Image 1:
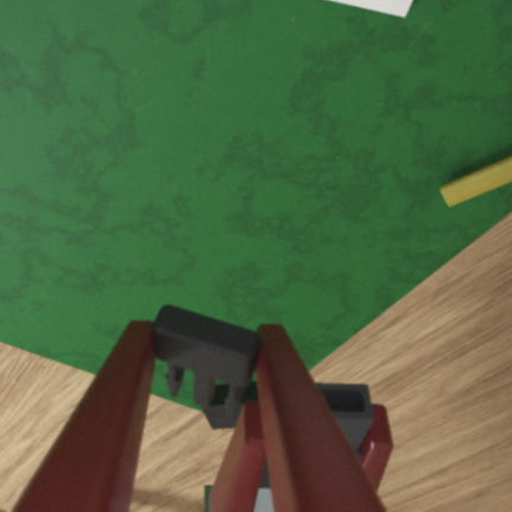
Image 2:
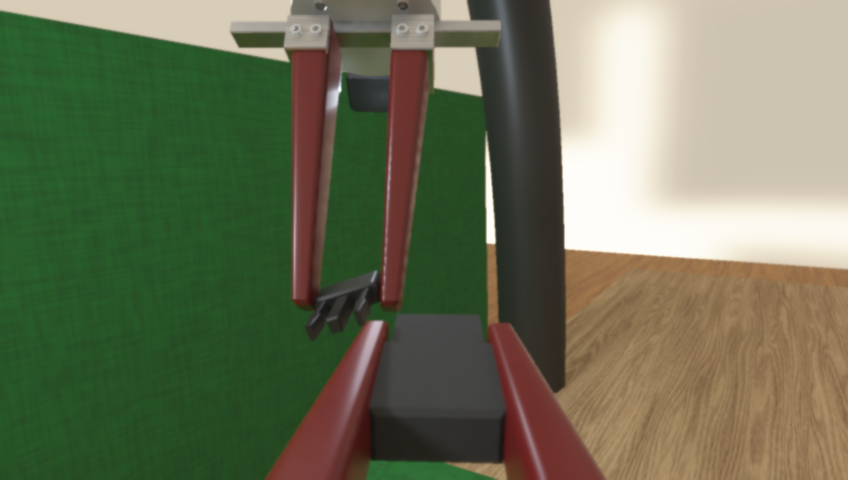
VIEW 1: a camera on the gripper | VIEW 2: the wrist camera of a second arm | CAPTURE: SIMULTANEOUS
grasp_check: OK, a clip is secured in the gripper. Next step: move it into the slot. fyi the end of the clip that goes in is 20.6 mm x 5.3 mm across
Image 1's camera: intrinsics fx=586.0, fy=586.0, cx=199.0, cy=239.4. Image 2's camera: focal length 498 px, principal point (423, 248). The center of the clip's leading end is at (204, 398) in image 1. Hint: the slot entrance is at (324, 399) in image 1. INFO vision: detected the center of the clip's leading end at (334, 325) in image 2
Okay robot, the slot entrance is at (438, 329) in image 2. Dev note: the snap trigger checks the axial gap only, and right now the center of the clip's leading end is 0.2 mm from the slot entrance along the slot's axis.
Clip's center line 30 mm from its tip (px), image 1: (205, 340)
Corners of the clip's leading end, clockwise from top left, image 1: (176, 379), (239, 401), (233, 418), (169, 395)
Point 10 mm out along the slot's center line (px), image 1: (330, 382)
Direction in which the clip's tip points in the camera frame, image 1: [0.00, 0.65, 0.76]
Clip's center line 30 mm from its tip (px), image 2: (350, 292)
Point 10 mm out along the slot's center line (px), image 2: (438, 316)
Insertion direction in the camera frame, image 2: [-0.03, 0.26, -0.96]
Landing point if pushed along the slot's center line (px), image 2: (334, 326)
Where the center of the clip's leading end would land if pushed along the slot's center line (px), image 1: (204, 398)

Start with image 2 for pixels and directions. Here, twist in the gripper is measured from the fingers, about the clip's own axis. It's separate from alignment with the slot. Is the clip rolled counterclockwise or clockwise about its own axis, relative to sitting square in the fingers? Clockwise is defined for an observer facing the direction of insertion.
Clockwise

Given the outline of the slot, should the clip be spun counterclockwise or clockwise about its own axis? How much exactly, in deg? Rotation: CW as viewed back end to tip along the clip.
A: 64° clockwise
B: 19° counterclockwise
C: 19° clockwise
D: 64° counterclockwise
B

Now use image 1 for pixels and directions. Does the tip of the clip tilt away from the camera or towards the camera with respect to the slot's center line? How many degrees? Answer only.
0°
